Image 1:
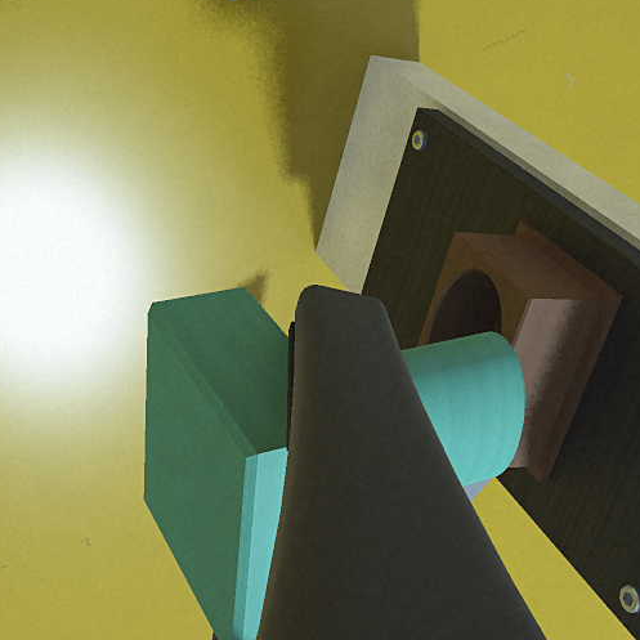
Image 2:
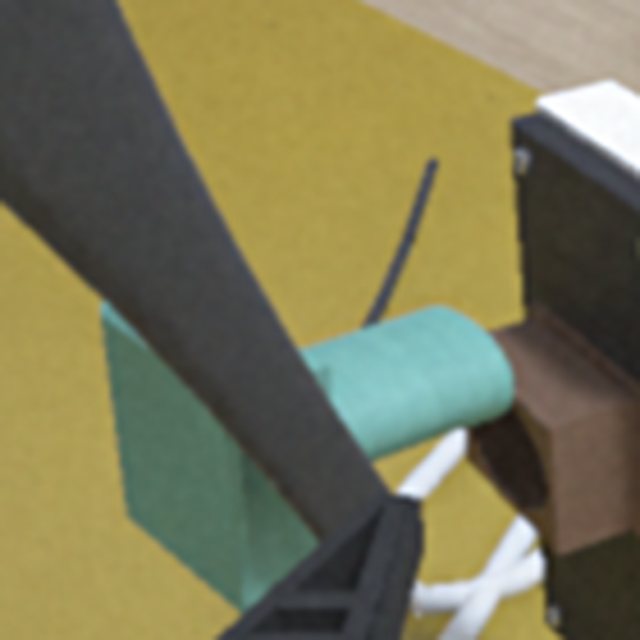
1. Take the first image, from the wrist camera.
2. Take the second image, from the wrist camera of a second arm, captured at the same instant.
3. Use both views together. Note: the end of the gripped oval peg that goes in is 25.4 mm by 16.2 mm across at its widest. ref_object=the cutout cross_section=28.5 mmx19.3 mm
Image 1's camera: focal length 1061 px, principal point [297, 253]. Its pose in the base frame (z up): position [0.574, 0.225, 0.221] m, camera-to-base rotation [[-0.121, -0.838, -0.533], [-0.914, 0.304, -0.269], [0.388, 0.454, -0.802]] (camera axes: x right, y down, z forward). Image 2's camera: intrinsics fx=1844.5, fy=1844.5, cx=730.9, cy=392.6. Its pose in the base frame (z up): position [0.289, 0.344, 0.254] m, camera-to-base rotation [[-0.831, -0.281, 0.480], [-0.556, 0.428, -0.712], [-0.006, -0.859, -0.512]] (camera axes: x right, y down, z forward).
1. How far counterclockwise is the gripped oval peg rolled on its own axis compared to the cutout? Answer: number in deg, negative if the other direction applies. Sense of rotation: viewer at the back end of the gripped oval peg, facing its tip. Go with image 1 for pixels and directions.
0
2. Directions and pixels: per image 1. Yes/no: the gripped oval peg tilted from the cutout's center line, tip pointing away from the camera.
no
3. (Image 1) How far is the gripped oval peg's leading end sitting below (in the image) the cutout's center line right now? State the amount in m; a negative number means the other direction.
0.0090
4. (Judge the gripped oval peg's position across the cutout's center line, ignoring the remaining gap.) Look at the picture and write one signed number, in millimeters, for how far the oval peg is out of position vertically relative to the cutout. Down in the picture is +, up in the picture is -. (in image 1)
+9.0 mm
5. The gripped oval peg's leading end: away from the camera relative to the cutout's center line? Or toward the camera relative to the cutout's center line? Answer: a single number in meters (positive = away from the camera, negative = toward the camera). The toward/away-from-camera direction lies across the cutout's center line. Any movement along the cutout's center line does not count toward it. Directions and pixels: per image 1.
-0.0150
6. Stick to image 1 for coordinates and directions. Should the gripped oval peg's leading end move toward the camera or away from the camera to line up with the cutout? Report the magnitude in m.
away, 0.0150 m
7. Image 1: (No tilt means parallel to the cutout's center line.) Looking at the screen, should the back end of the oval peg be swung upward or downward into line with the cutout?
upward
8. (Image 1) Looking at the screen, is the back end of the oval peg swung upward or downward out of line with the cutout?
downward
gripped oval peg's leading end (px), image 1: [495, 404]
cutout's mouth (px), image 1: [459, 348]
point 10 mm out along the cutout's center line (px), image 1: [410, 348]
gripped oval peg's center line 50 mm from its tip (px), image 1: [194, 479]
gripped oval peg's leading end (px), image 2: [469, 358]
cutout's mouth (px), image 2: [504, 446]
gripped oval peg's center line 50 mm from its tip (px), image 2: [178, 462]
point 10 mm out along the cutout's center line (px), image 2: [448, 465]
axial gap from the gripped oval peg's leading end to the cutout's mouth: 0.0045 m
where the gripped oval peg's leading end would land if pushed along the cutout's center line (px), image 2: [495, 350]
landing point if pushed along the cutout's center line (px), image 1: [517, 403]
